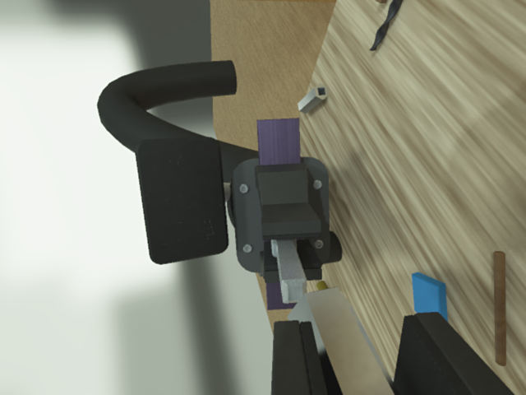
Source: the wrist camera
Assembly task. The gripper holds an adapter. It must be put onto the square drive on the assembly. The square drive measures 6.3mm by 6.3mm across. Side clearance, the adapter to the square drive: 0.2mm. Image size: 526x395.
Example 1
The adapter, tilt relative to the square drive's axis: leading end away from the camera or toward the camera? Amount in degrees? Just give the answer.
Toward, 24°
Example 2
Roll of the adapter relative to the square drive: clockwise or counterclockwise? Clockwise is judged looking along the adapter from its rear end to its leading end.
Clockwise
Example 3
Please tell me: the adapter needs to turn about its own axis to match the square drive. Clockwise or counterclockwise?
Counterclockwise
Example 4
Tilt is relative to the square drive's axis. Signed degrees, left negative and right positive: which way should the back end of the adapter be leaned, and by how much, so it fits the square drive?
-4°
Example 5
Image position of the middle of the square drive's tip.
(295, 293)
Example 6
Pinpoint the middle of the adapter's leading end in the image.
(318, 308)
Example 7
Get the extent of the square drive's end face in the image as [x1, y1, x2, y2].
[284, 283, 306, 303]
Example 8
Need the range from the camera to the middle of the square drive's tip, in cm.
7.2 cm
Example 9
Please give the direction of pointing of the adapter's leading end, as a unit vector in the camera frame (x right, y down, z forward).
[-0.20, -0.50, 0.85]
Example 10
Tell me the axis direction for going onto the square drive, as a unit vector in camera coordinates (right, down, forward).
[-0.02, -0.14, 0.99]
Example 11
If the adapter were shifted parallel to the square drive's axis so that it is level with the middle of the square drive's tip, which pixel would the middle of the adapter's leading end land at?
(312, 291)
